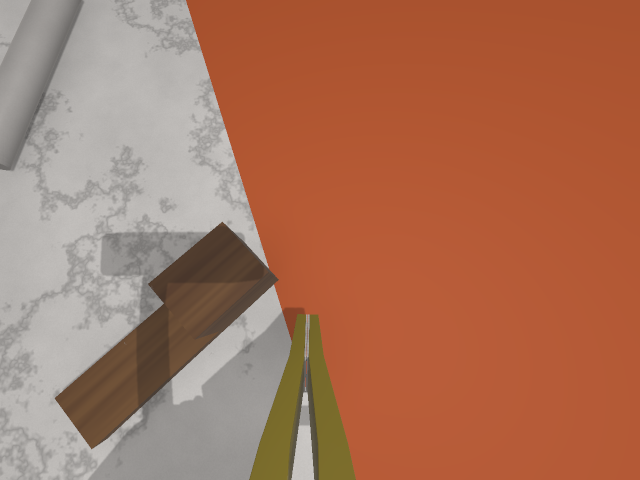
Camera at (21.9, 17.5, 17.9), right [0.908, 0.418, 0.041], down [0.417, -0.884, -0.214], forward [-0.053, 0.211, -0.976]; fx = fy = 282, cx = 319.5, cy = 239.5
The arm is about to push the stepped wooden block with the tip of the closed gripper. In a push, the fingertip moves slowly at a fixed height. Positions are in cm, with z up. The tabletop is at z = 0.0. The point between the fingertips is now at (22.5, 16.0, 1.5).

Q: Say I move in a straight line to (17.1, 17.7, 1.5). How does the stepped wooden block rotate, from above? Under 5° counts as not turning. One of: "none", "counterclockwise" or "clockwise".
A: counterclockwise

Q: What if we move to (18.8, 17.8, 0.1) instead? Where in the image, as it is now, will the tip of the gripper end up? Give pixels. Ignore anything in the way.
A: (266, 276)

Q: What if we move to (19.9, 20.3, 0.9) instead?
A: (299, 245)
